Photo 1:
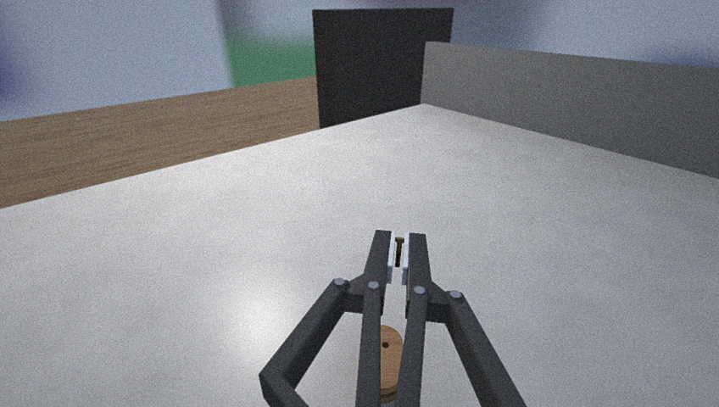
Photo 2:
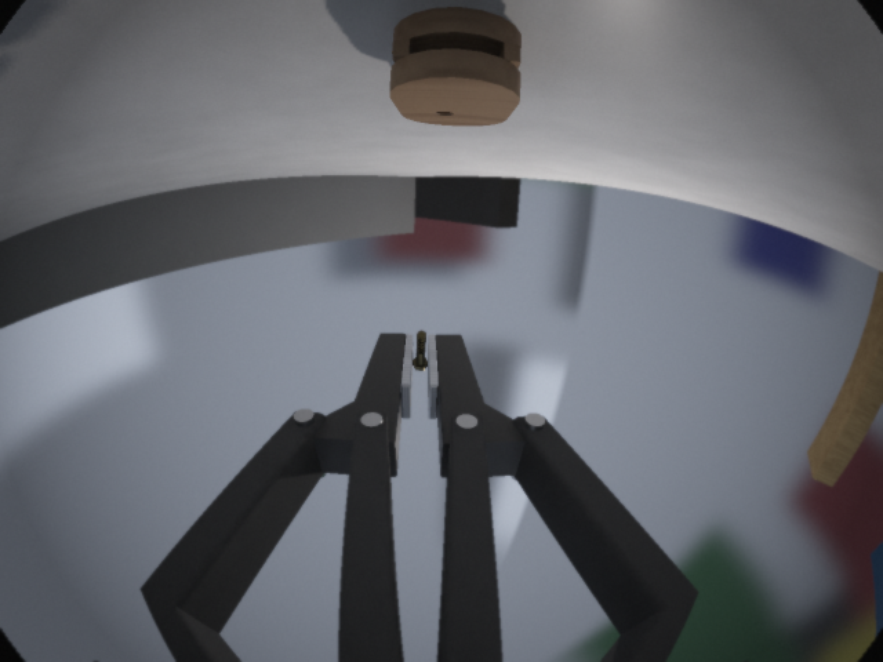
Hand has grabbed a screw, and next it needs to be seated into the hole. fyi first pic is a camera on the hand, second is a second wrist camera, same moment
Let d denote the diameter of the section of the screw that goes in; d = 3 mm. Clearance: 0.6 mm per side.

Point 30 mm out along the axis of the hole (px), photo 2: [439, 224]
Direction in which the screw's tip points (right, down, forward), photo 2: [0.08, -0.67, -0.74]
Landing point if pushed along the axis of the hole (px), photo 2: [428, 116]
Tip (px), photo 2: [421, 333]
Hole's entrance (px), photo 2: [444, 113]
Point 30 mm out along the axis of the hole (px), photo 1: [387, 312]
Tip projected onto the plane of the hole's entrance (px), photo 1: [392, 341]
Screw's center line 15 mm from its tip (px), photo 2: [420, 363]
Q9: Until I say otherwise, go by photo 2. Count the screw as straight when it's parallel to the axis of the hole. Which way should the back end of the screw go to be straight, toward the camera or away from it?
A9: Toward the camera, by 24°.
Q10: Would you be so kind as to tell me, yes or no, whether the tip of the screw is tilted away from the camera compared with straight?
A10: No
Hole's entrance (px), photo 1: [385, 344]
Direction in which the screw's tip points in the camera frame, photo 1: [-0.08, 0.99, 0.12]
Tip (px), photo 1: [397, 266]
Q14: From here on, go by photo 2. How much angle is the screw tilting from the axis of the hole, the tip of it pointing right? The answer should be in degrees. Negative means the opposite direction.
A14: 2
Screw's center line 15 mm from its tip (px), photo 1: [399, 240]
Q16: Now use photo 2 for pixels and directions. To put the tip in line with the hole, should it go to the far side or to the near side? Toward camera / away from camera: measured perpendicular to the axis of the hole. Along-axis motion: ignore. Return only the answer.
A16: Near side
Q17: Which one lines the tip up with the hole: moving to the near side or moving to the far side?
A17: Near side
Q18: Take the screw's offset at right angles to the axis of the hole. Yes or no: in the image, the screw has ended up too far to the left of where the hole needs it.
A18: Yes
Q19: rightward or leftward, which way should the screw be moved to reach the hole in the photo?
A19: rightward
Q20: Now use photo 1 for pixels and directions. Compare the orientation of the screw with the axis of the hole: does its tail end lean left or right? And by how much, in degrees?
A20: Right, 2 degrees
